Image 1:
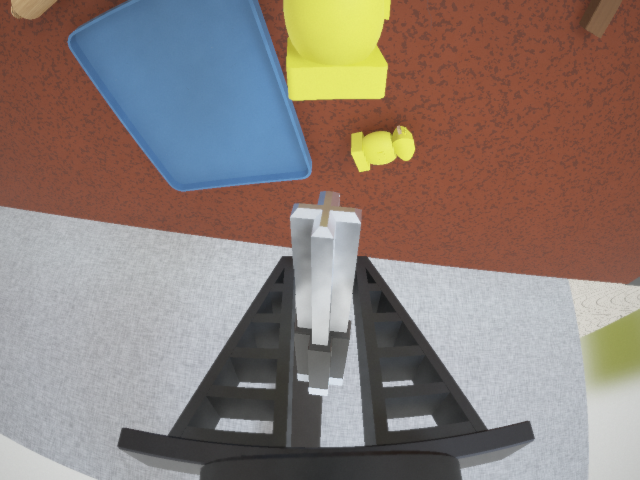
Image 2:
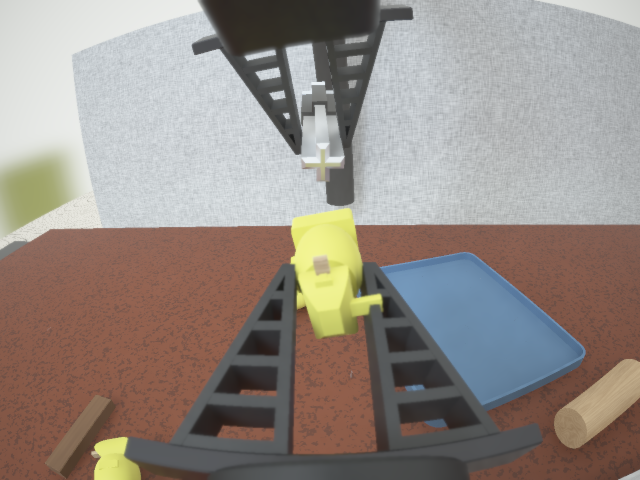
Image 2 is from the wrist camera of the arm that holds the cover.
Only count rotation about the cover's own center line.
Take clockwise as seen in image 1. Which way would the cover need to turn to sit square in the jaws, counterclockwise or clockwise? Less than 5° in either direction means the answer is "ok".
Clockwise

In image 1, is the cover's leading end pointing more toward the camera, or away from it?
Away

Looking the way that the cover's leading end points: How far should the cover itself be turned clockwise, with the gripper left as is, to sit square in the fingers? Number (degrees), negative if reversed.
10.5

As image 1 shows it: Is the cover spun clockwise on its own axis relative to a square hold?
No

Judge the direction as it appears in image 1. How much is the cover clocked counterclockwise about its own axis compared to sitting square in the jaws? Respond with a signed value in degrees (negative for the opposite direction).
10.5
